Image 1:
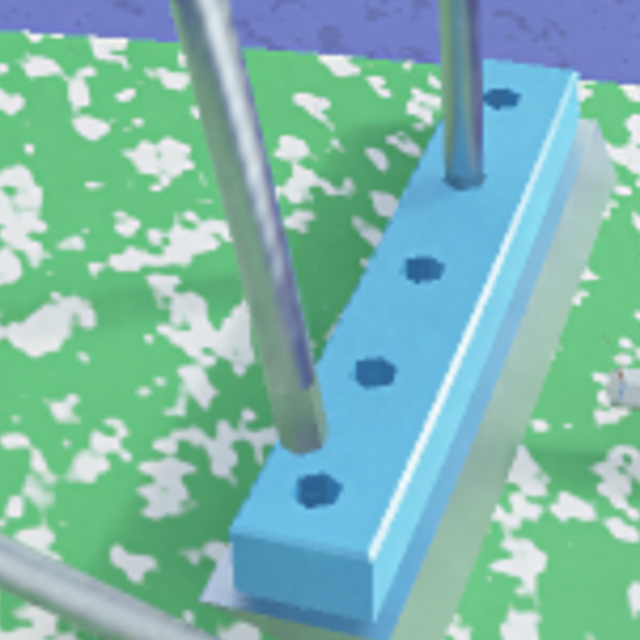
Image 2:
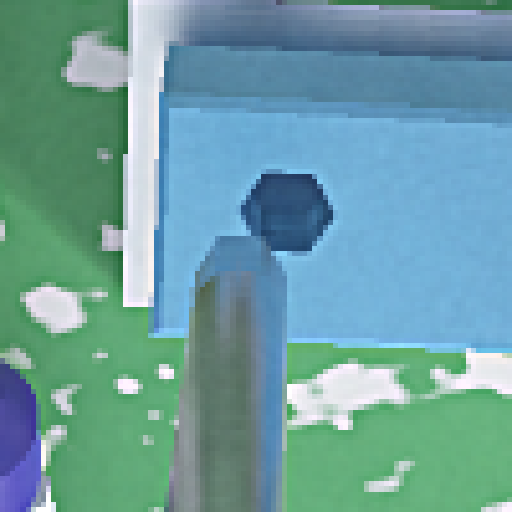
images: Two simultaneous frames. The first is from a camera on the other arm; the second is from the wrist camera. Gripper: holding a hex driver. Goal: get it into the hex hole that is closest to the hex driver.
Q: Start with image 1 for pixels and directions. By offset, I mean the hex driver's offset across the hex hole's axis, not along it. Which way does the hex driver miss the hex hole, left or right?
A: left

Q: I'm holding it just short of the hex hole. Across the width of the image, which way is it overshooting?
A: To the left.

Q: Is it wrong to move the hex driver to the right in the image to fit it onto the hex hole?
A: No

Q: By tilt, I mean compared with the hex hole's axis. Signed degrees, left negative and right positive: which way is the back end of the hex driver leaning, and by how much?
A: -6.9°

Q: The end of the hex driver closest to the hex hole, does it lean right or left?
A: It leans right.

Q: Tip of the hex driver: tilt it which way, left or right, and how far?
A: 6.9° to the left

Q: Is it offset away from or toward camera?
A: Toward

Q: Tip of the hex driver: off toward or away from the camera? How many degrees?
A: Toward, 2.8°

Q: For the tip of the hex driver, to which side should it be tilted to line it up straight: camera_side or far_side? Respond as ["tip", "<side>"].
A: ["tip", "far_side"]

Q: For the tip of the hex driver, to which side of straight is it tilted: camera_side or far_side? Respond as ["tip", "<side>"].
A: ["tip", "camera_side"]
